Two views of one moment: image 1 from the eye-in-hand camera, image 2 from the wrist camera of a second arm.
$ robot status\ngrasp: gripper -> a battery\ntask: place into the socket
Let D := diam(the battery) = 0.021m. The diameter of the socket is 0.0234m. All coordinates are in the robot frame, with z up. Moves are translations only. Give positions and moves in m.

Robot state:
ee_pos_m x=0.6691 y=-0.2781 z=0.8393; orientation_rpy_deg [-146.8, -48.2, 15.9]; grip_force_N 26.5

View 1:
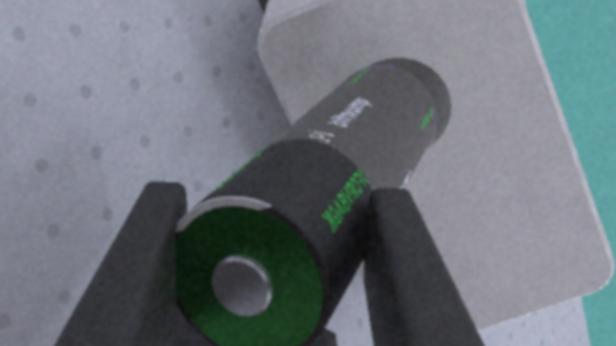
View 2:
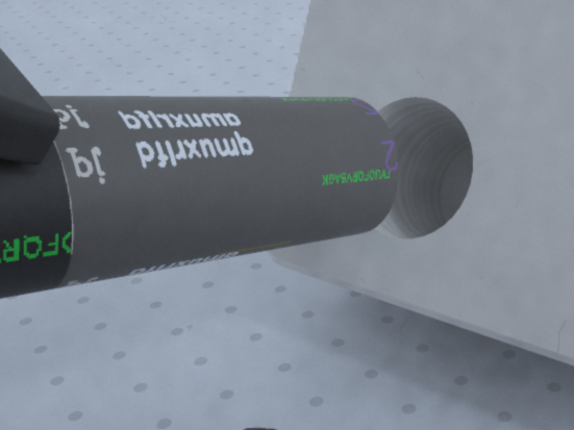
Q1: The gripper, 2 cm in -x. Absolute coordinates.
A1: x=0.6491 y=-0.2781 z=0.8393
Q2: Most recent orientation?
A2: [-146.8, -48.2, 15.9]
